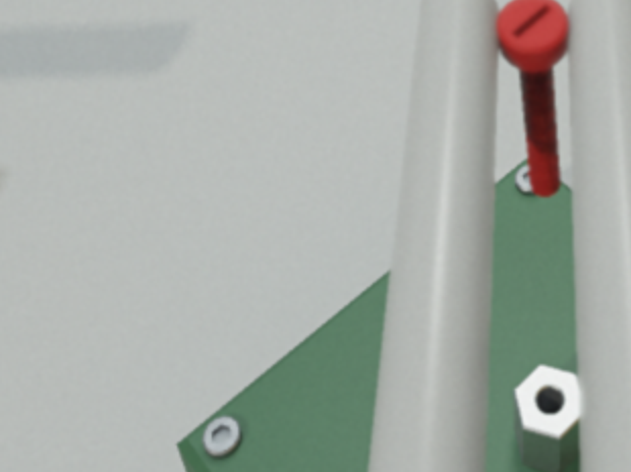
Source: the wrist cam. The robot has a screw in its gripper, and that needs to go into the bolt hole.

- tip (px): (545, 183)
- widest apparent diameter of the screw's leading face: 31 px
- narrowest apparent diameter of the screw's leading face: 29 px
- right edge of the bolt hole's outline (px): (563, 399)
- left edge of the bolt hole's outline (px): (535, 399)
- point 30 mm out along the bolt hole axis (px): (551, 288)
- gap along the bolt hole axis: 56.6 mm
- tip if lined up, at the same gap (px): (553, 167)
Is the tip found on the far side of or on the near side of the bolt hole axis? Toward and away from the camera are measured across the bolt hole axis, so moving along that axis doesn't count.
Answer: near side
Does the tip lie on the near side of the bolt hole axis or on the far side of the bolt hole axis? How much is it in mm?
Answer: near side, 2.3 mm
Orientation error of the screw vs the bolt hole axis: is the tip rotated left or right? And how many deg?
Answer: right, 3°
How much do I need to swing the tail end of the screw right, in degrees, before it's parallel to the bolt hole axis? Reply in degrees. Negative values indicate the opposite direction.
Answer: 3
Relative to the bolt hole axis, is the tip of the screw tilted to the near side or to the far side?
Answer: far side
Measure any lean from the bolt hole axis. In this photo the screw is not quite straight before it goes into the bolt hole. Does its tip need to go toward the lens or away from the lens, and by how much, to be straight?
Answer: Toward the lens, 7°
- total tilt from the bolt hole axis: 7°
